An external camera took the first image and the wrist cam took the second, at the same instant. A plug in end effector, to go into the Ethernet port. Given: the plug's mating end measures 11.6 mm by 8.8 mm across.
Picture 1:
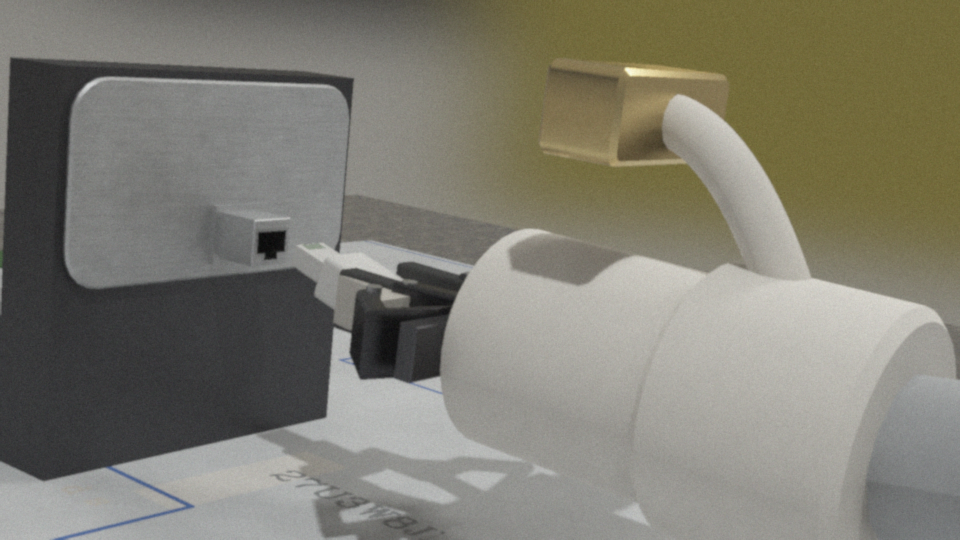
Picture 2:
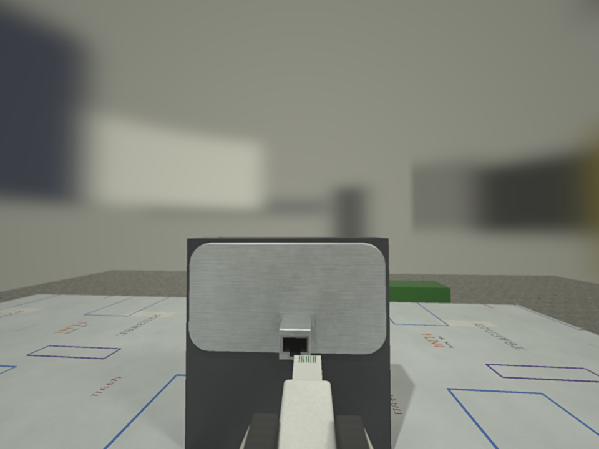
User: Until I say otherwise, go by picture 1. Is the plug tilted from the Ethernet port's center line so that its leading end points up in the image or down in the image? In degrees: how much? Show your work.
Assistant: Leading end at [306, 253]
10 mm back along its center line: [327, 266]
If it were straight, that would be at [328, 258]
The difference has a component of 8.3 px down in the image
At about 3.19 px/mm, that's 8.3 / 3.19 = 2.6 mm
Its rear end leans asin(2.6 / 10) = 15° that way, so its leading end points up in the image
Final answer: up, 15 degrees
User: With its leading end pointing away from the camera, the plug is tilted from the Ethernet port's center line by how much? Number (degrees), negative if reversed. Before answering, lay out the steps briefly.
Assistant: Leading end at [306, 253]
10 mm back along its center line: [327, 266]
If it were straight, that would be at [328, 258]
The difference has a component of 1.4 px away from the camera
At about 2.19 px/mm, that's 1.4 / 2.19 = 0.6 mm
Its rear end leans asin(0.6 / 10) = 3° that way, so its leading end points toward the camera
Final answer: -3
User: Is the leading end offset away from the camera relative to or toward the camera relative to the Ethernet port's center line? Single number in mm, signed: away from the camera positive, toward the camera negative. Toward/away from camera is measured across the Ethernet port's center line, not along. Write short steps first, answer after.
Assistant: Picture 1: leading end at [306, 253], Ethernet port at [271, 242]
Picture 2: leading end at [307, 361], Ethernet port at [295, 344]
Let g be the gap along the axis, d the offset away from picture 1's camera, and s the offset downward in picture 1
s ≈ 0.7 mm
In picture 1 it looks 11.5 mm out along the axis: 0.7 g + 0.71 d = 11.5
In picture 2 it looks 6.4 mm across the axis (right is positive): 0.99 d - 0.12 s = 6.4
Solving: g = 9.8 mm, d = 6.5 mm
Final answer: 6.5
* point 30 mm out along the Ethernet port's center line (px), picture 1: [338, 259]
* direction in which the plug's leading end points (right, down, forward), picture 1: [-0.72, -0.44, 0.54]
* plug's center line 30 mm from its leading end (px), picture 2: [306, 440]
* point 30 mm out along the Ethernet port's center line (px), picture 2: [289, 387]
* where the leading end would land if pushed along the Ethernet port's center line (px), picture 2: [307, 349]
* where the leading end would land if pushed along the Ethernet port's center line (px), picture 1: [285, 247]
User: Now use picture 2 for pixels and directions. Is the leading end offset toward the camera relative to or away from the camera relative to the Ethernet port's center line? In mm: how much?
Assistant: away, 1.8 mm
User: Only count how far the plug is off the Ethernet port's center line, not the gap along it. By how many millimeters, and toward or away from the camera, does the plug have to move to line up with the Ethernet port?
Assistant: 1.8 mm toward the camera.
